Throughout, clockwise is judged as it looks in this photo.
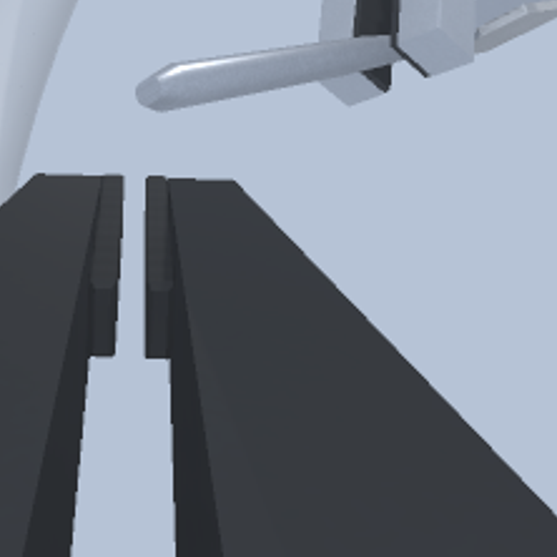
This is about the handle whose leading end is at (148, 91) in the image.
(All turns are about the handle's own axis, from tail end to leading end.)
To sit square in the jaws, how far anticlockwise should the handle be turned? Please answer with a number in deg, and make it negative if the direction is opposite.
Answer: -6
